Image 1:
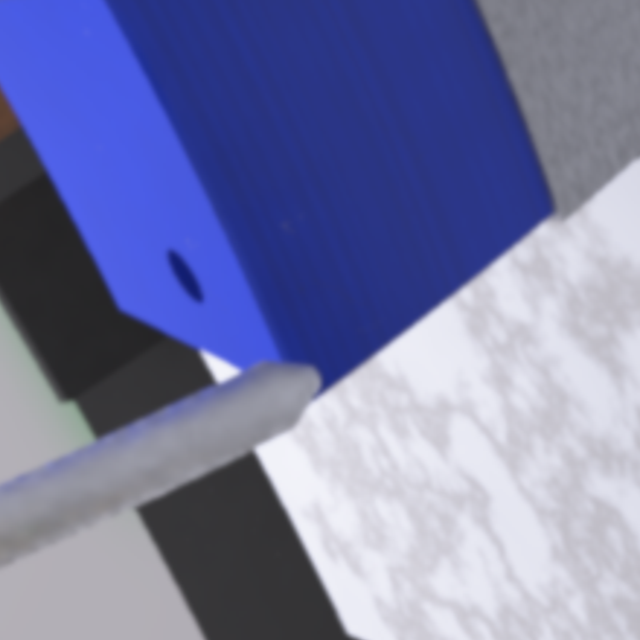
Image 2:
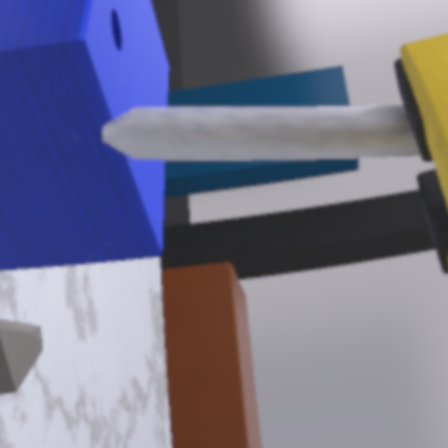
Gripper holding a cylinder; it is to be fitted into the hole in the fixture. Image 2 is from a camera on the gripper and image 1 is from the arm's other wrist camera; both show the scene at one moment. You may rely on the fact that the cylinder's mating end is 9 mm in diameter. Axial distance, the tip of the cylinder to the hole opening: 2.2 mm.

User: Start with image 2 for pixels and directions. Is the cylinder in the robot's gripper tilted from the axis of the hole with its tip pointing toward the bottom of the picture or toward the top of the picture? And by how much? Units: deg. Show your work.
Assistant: Tip at [103, 133]
50 mm back along its center line: [396, 131]
If it were straight, that would be at [397, 90]
The difference has a component of 42.7 px toward the bottom of the picture
At about 5.84 px/mm, that's 42.7 / 5.84 = 7.3 mm
Its rear end leans asin(7.3 / 50) = 8° that way, so its tip points toward the top of the picture
So: Up, 8°
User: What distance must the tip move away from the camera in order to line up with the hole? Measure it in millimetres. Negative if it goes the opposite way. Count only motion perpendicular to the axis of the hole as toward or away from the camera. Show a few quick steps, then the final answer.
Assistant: Image 2: tip at [103, 133], hole at [116, 30]
Image 1: tip at [313, 377], hole at [185, 276]
Let g be the gap along the axis, d the offset away from image 2's camera, and s the offset downward in image 2
s ≈ 18.9 mm
In image 2 it looks -4.9 mm out along the axis: 0.98 g + 0.21 d - 0.01 s = -4.9
In image 1 it looks 19.1 mm across the axis (down is positive): -0.87 d - 0.49 s = 19.1
Solving: g = 2.2 mm, d = -32.6 mm
So: 32.6
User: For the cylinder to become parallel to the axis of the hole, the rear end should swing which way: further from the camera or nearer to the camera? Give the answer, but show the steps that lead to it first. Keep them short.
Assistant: If it were straight, the cylinder would be seen about 76° from end-on
It's seen about 82° from end-on
Its rear end leans 82 - 76 = 6° further from the camera, so its tip points nearer to the camera
So: Nearer
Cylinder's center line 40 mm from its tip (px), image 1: [30, 512]
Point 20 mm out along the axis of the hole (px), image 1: [76, 349]
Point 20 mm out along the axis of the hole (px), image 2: [210, 15]
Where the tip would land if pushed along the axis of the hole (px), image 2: [91, 134]
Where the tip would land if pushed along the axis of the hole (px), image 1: [327, 367]
